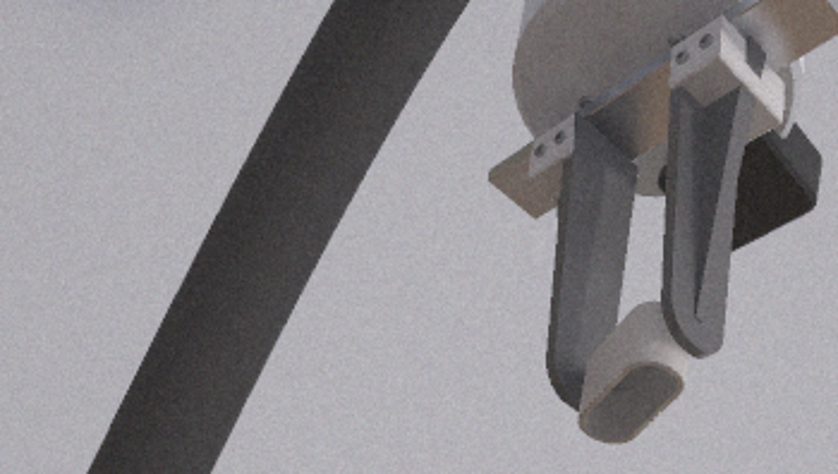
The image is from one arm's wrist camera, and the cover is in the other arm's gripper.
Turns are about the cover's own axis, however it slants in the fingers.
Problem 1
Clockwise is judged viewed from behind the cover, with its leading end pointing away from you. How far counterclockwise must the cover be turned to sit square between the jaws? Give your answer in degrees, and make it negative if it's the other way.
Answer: +20
